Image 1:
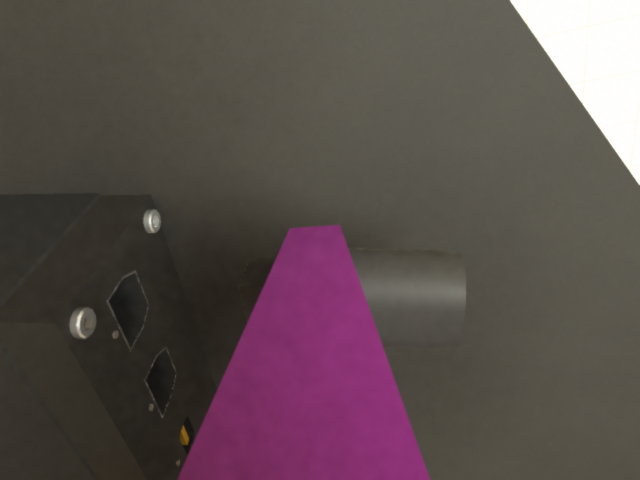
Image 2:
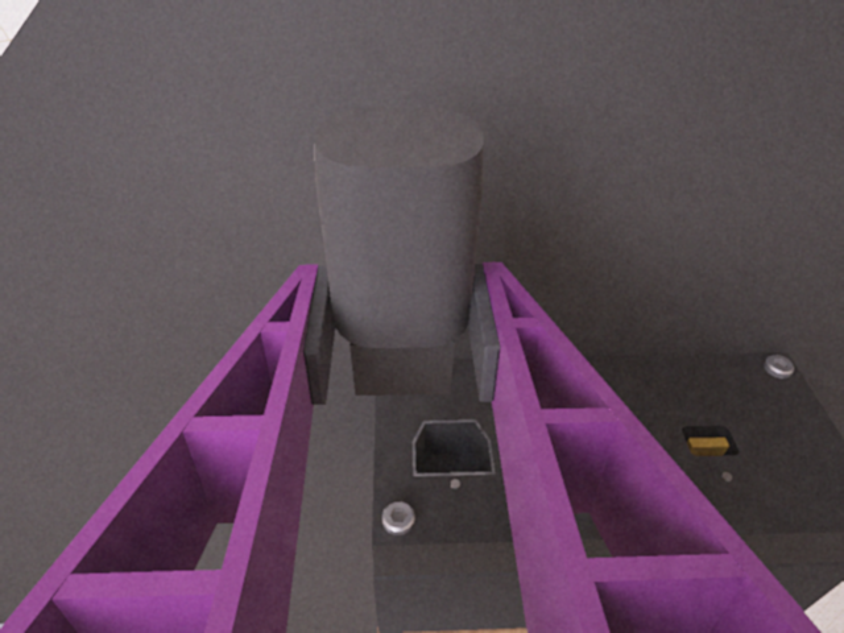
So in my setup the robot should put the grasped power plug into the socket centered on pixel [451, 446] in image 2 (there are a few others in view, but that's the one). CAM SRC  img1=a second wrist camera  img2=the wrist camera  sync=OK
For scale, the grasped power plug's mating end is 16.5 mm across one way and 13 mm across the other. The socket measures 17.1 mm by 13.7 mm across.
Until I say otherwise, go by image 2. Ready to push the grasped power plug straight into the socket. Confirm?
Not yet. Shift the grasped power plug 10.6 mm right and 7.1 mm away from the camera. Then guide it straight in.

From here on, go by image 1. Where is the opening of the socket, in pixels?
x=131, y=306

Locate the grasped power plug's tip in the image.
x=251, y=293

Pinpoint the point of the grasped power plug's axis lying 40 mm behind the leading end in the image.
x=431, y=299

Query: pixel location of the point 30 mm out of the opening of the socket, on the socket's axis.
x=241, y=308

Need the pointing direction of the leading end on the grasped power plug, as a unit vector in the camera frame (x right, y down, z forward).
[-0.99, -0.01, 0.15]

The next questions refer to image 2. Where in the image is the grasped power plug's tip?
x=402, y=366

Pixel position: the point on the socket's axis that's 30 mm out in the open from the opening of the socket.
x=459, y=361

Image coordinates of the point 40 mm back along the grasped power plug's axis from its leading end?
x=399, y=174

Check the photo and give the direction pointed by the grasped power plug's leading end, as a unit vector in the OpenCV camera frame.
[-0.02, 0.70, 0.71]

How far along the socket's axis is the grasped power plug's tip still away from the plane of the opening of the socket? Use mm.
35.9 mm

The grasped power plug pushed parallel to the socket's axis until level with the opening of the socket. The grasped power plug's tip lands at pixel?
x=404, y=472

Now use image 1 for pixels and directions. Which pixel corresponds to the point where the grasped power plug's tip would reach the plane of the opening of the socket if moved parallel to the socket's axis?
x=105, y=291
